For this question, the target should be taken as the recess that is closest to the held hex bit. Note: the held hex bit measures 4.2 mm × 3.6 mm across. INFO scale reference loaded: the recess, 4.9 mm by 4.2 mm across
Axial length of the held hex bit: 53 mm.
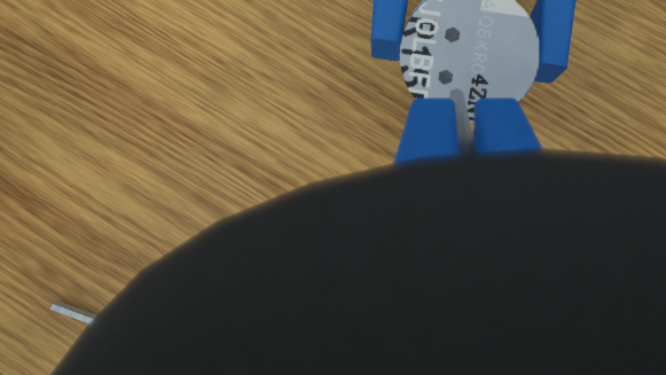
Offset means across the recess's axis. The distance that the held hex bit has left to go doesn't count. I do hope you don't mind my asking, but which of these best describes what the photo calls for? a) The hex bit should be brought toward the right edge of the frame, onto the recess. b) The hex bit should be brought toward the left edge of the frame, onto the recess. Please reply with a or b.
b

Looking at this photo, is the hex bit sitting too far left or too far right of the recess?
It's sitting too far right.

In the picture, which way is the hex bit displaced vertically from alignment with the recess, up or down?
Down

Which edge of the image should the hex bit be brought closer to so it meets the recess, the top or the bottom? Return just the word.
top
